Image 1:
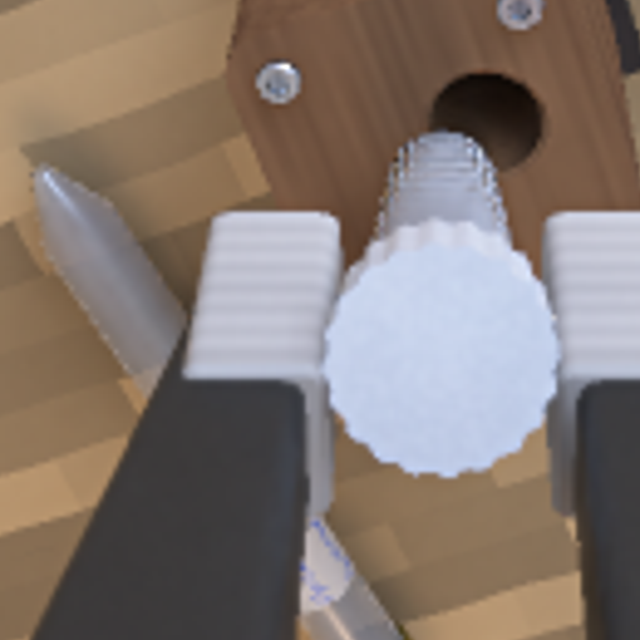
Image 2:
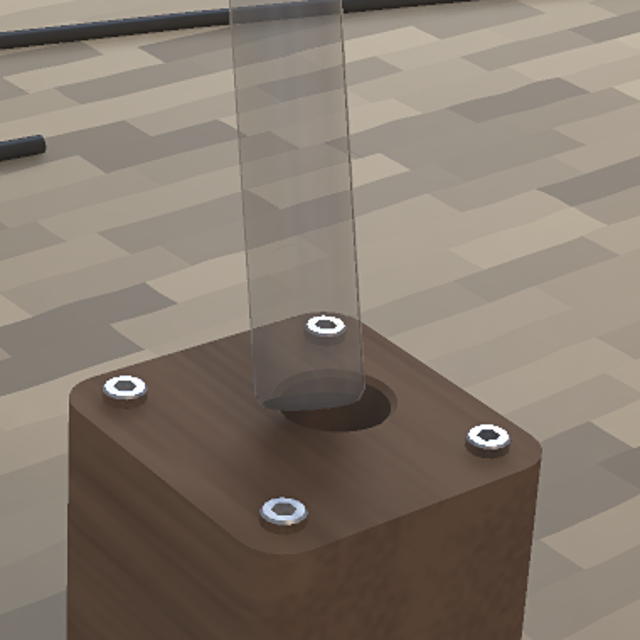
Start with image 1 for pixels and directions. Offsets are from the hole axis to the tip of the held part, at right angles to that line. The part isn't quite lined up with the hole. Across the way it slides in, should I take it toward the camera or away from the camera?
toward
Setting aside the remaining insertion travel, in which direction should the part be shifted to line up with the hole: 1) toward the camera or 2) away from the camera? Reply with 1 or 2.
1
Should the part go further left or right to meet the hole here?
right
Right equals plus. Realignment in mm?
5 mm
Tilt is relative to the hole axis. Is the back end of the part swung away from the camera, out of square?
No
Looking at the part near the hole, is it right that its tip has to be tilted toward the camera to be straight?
Yes
